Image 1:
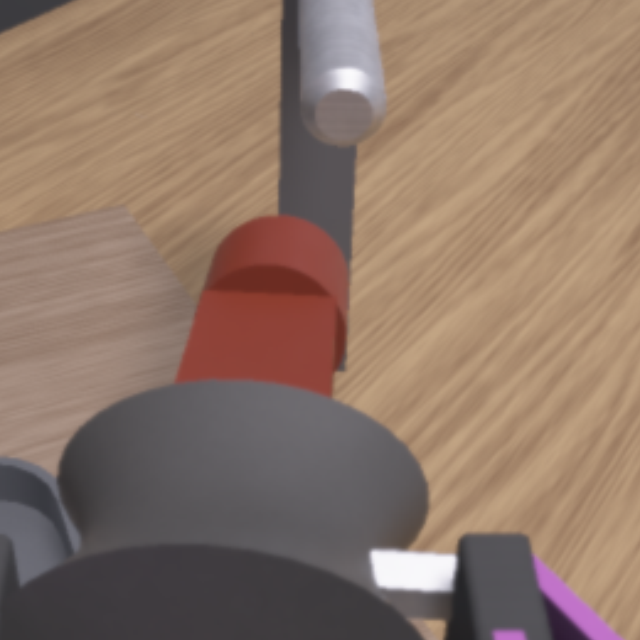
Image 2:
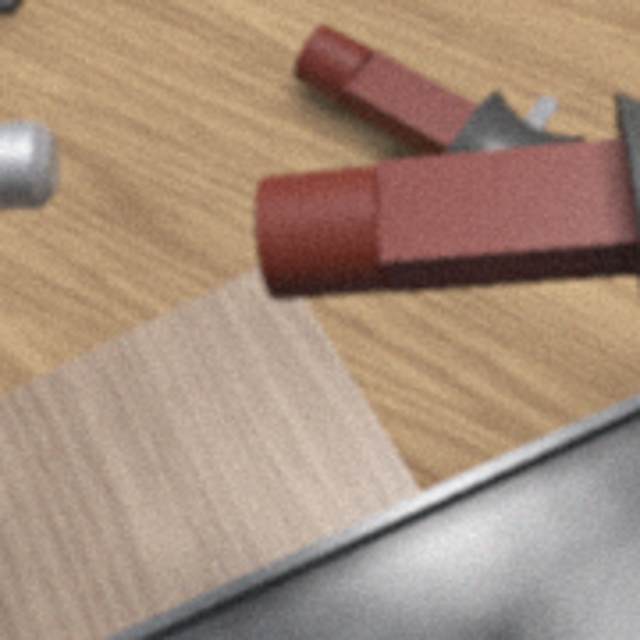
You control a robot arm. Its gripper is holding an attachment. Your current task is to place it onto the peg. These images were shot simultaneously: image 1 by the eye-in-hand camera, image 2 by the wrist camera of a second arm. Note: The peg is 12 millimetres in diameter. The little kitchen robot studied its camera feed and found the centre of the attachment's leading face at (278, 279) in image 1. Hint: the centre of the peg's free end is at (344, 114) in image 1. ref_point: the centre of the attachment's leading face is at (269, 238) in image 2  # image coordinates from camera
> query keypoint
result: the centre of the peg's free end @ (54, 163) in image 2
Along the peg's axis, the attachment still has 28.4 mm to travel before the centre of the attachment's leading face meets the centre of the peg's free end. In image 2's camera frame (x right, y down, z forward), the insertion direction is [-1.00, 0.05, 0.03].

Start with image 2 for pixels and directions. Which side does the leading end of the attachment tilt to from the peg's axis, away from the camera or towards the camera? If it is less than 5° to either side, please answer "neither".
Away
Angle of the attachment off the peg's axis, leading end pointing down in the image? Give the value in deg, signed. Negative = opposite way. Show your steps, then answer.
Leading end at (269, 238)
30 mm back along its center line: (492, 218)
If it were straight, that would be at (490, 227)
The difference has a component of 9.5 px up in the image
At about 7.6 px/mm, that's 9.5 / 7.6 = 1.2 mm
Its back end leans asin(1.2 / 30) = 2° that way, so its leading end points down in the image
=> +2
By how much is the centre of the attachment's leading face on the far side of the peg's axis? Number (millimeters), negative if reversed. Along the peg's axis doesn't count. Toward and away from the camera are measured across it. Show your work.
Image 2: leading end at (269, 238), peg at (54, 163)
Image 1: leading end at (278, 279), peg at (344, 114)
Let g be the gap along the axis, d the offset away from image 2's camera, and s the offset downward in image 2
s ≈ 11.5 mm
In image 2 it looks 28.4 mm out along the axis: 0.98 g + 0.2 d - 0.01 s = 28.4
In image 1 it looks 19.4 mm out along the axis: 0.45 g + 0.82 d + 0.36 s = 19.4
Solving: g = 28.5 mm, d = 3.0 mm
=> +3.0
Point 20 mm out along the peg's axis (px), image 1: (349, 187)
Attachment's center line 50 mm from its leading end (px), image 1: (238, 508)
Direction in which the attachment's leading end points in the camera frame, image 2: [-0.97, 0.11, 0.23]
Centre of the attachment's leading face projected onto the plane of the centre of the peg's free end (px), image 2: (61, 248)
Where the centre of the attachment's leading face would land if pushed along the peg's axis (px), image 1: (280, 166)
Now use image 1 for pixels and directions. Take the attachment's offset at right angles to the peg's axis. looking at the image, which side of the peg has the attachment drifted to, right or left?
left
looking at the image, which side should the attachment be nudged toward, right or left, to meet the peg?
right
